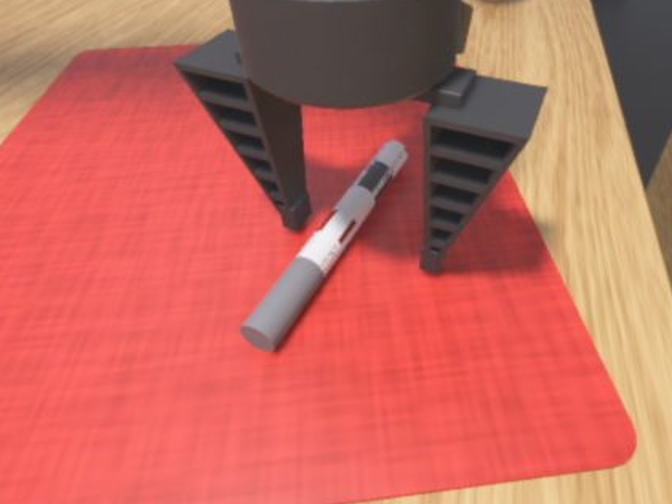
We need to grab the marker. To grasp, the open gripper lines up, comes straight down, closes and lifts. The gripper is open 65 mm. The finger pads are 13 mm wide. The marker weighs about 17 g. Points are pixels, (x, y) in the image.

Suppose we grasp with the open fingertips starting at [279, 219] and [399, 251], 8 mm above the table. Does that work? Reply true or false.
true
